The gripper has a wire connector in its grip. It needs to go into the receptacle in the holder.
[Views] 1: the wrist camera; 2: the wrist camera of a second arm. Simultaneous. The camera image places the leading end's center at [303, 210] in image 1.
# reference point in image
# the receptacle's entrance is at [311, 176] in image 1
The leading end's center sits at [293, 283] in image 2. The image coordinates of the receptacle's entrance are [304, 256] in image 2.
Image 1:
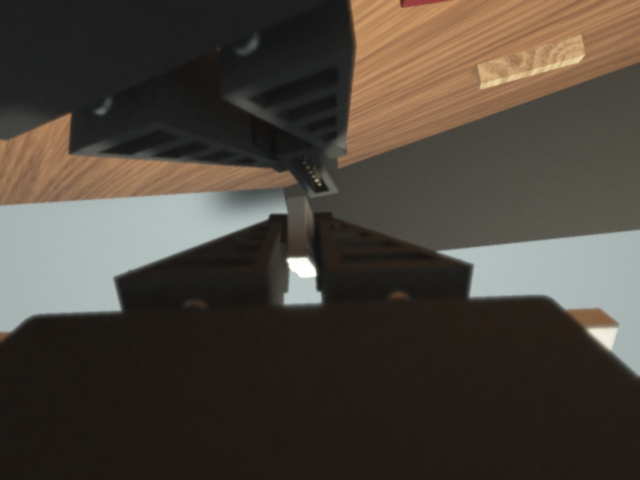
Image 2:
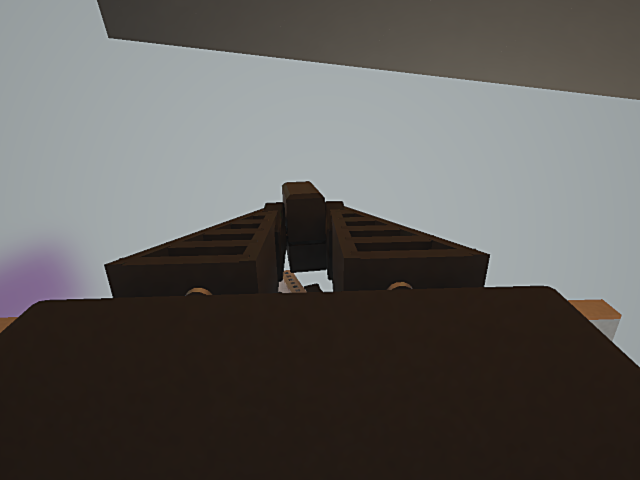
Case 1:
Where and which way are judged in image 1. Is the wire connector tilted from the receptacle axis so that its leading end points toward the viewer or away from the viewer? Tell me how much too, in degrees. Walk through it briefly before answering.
If it were straight, the wire connector would be seen about 65° from end-on
It's seen about 69° from end-on
Its tail end leans 69 - 65 = 4° away from the viewer, so its leading end points toward the viewer
Answer: 4 degrees toward

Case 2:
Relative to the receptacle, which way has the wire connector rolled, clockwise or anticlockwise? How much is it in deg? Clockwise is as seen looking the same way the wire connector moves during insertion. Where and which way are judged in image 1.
11 degrees clockwise

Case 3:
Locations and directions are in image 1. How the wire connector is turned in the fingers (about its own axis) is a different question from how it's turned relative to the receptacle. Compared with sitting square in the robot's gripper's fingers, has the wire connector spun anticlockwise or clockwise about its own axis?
Anticlockwise

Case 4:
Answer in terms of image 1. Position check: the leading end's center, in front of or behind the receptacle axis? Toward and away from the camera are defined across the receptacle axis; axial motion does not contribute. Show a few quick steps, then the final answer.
Image 1: leading end at [303, 210], receptacle at [311, 176]
Image 2: leading end at [293, 283], receptacle at [304, 256]
Let g be the gap along the axis, d the offset away from image 1's camera, and s the offset to the right in image 1
s ≈ -3.0 mm
In image 1 it looks 11.0 mm out along the axis: 0.86 g + 0.5 d + 0.01 s = 11.0
In image 2 it looks 9.1 mm out along the axis: 0.95 g - 0.29 d - 0.13 s = 9.1
Solving: g = 10.4 mm, d = 4.1 mm
Answer: Behind

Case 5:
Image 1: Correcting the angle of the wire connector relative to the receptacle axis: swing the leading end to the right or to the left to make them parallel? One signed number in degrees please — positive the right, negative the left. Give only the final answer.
-1
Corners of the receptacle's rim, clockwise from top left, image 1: [288, 159], [306, 154], [330, 190], [314, 193]
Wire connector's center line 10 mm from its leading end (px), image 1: [303, 240]
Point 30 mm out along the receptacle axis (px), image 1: [314, 264]
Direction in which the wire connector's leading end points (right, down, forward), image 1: [-0.02, -0.95, 0.31]
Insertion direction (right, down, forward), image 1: [-0.05, -0.93, 0.38]
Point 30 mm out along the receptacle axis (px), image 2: [308, 335]
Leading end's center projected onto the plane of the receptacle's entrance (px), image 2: [291, 255]
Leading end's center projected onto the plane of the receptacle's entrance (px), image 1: [302, 182]

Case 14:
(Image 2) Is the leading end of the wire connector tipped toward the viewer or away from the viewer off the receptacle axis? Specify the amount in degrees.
3 degrees toward

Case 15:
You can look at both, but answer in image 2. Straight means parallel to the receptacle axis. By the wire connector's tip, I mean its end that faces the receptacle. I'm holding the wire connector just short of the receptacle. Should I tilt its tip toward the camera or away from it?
Away from the camera.
